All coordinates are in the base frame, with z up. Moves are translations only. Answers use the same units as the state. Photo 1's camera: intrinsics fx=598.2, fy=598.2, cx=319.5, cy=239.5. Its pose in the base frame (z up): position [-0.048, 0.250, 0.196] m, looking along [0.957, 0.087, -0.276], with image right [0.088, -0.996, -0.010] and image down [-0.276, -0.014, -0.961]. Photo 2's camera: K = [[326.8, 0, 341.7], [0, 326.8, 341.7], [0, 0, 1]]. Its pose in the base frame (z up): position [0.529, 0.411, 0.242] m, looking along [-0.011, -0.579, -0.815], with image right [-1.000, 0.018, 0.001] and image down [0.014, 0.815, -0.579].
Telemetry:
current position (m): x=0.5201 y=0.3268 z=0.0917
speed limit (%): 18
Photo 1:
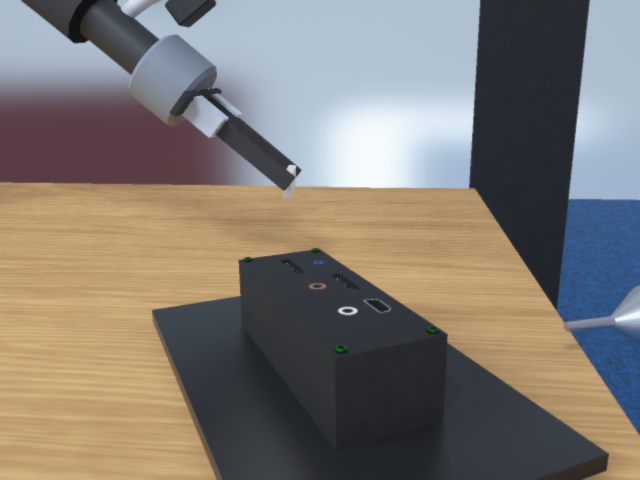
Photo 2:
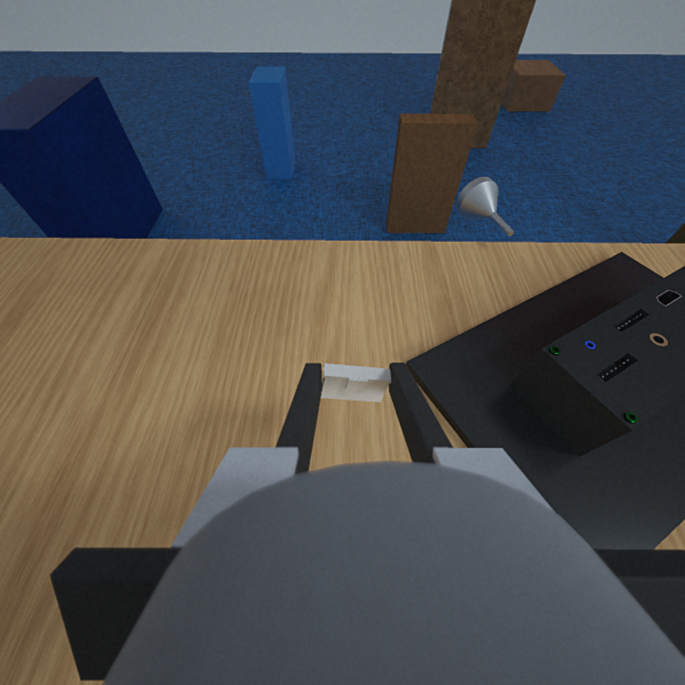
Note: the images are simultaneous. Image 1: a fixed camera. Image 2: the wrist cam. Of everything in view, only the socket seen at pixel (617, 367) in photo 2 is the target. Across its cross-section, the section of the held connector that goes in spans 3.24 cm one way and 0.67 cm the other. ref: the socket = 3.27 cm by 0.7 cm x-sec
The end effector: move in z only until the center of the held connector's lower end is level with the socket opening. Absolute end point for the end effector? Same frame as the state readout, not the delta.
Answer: x=0.5201 y=0.3268 z=0.0736

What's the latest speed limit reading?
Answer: 18%
